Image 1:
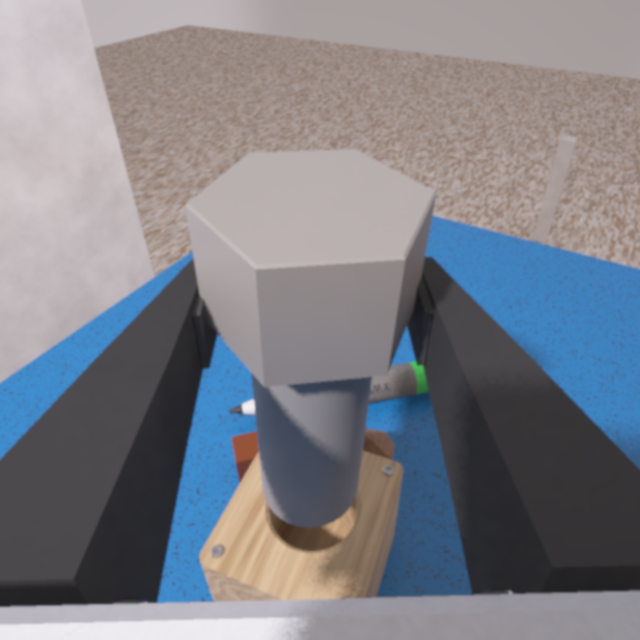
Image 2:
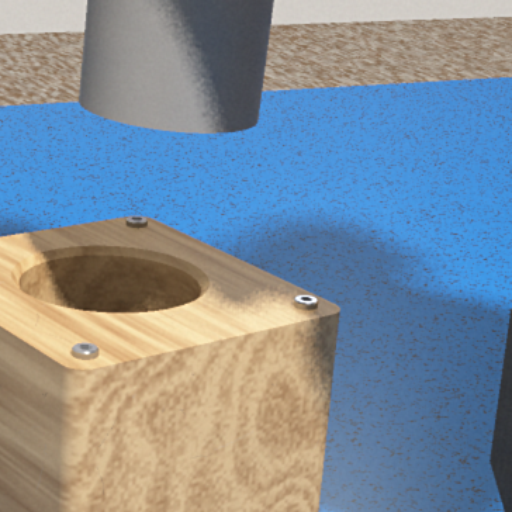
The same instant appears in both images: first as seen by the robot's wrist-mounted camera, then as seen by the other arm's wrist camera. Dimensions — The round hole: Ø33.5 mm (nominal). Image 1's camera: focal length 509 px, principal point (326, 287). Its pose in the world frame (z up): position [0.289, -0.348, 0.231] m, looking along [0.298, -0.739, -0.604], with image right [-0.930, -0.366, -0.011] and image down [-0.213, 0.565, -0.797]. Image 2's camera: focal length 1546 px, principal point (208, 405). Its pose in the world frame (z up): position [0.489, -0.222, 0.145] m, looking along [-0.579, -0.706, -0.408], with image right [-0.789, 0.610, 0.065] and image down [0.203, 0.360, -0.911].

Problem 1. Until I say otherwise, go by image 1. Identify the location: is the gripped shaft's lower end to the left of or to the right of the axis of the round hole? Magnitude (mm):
left, 0.6 mm
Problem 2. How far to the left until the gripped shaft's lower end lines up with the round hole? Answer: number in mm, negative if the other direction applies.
-0.6
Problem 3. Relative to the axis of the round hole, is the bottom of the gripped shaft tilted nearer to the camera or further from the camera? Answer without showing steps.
further
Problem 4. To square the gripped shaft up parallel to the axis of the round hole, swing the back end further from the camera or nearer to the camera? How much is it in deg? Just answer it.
further, 2 degrees
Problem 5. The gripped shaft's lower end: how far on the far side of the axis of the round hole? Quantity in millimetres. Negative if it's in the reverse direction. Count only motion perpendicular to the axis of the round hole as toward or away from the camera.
-10.3
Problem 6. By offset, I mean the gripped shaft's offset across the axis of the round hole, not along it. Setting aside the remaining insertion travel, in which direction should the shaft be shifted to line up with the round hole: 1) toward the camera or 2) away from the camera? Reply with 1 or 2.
2
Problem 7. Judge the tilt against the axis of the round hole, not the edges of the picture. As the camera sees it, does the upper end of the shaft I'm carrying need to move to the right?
No
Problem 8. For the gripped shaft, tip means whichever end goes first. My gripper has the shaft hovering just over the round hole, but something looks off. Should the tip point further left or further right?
Further right.
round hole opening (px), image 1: (313, 504)
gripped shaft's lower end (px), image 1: (310, 479)
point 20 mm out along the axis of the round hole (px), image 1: (311, 473)
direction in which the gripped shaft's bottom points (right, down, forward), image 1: [-0.03, 0.77, 0.63]
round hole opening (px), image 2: (110, 277)
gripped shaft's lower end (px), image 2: (168, 109)
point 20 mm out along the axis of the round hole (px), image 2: (115, 171)
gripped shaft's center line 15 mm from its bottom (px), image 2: (178, 21)
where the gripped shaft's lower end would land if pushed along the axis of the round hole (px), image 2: (158, 290)
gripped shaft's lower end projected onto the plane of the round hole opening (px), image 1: (313, 531)
